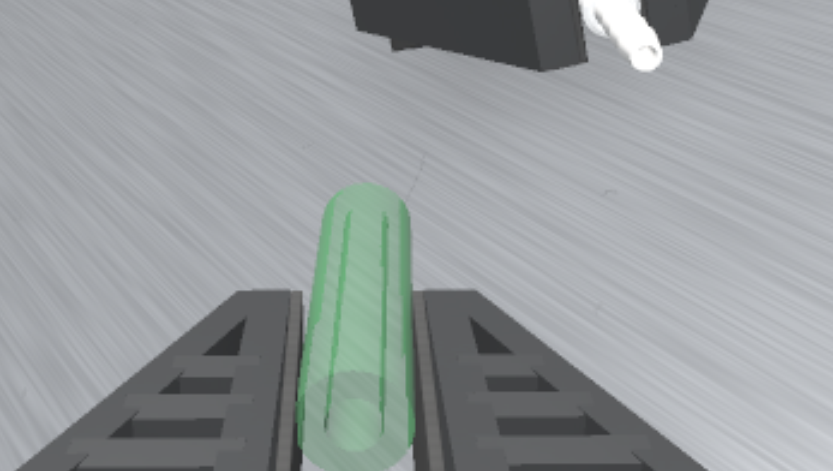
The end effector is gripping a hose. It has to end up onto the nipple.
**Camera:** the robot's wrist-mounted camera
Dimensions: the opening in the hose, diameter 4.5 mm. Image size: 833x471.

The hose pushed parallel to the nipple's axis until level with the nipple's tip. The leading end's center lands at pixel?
(366, 222)
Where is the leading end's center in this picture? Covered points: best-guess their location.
(366, 223)
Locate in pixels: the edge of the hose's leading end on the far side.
(380, 262)
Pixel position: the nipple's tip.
(646, 55)
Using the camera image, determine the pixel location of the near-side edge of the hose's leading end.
(351, 184)
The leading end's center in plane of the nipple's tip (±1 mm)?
Yes
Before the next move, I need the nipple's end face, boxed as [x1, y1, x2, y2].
[630, 40, 662, 71]
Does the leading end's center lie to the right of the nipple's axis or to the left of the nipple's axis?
Left
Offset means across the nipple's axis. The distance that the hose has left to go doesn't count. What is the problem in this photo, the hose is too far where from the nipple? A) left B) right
A
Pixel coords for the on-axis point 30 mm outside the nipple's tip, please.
(724, 160)
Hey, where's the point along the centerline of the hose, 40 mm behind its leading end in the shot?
(354, 416)
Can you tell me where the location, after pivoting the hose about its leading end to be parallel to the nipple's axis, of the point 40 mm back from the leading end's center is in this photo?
(373, 427)
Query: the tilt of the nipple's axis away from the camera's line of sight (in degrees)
20°
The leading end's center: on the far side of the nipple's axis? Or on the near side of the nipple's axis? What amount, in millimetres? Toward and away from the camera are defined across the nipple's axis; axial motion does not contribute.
Far side, 7.8 mm
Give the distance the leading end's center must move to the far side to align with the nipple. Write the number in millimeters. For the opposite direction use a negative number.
-7.8
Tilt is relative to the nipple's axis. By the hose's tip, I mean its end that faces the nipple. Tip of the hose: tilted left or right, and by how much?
Right by 2°
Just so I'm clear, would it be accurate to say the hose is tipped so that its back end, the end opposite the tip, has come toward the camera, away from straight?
Yes
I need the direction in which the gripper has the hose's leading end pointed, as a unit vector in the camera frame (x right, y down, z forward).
[0.00, -0.38, 0.93]
